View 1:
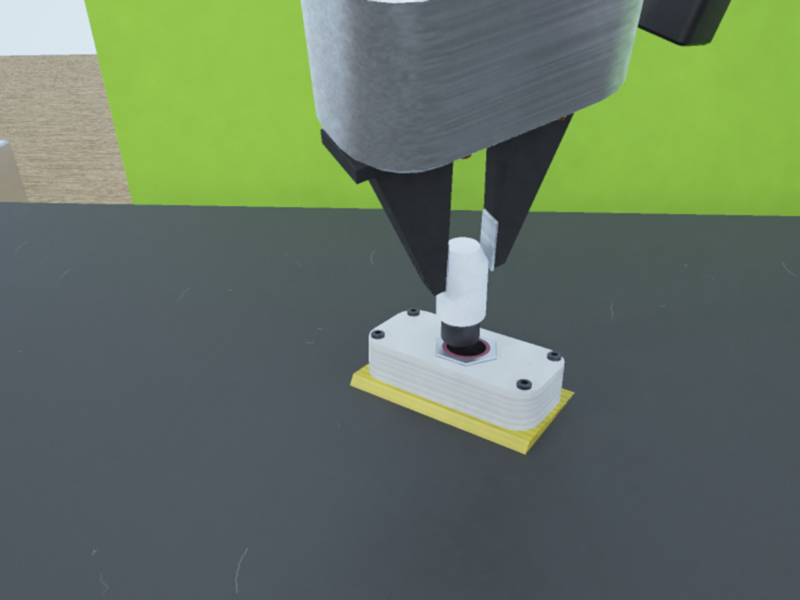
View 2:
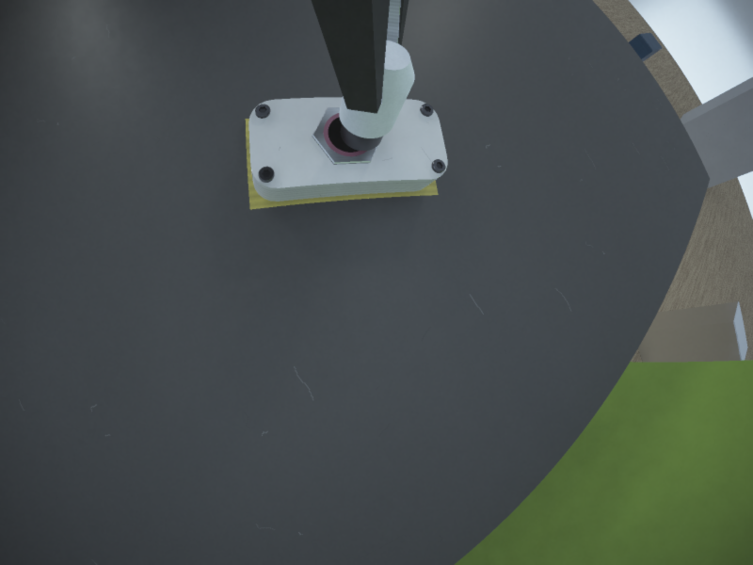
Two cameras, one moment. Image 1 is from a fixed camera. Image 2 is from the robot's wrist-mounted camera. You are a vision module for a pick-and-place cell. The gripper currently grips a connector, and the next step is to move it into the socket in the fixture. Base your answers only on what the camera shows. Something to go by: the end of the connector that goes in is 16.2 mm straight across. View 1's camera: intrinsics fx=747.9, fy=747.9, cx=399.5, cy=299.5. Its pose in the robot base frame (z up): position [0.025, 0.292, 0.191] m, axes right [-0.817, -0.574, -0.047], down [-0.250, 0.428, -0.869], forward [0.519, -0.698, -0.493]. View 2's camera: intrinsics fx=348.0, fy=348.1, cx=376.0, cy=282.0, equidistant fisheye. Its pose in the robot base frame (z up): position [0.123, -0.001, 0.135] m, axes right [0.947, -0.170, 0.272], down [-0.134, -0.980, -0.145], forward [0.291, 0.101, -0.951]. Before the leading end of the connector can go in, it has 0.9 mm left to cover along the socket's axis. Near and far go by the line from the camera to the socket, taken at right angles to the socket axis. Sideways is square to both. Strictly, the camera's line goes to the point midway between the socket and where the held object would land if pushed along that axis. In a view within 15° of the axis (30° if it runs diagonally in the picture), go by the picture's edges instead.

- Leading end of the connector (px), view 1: [460, 340]
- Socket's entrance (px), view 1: [466, 346]
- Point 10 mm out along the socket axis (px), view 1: [467, 325]
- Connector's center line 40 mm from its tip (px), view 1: [462, 256]
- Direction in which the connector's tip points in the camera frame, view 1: [0.02, 0.84, 0.54]
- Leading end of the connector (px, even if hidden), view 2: [360, 136]
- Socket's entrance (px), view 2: [348, 133]
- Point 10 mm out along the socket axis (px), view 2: [354, 121]
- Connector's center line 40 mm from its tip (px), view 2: [384, 65]
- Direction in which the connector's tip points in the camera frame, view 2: [-0.21, 0.17, 0.96]
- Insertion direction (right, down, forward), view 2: [-0.29, 0.05, 0.96]
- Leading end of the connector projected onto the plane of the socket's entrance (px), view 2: [359, 137]
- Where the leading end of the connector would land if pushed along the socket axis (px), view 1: [459, 342]

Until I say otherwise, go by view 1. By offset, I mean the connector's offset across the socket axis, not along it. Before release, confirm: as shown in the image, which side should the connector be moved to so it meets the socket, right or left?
Right

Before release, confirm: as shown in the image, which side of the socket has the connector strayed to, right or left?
Left

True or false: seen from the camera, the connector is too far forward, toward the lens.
False

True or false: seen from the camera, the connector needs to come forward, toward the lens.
True

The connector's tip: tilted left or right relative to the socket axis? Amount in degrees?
Right, 1 degree

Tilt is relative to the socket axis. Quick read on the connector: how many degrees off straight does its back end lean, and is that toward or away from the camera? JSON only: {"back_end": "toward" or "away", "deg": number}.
{"back_end": "toward", "deg": 8}

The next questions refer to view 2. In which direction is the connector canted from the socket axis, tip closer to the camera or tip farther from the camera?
Closer
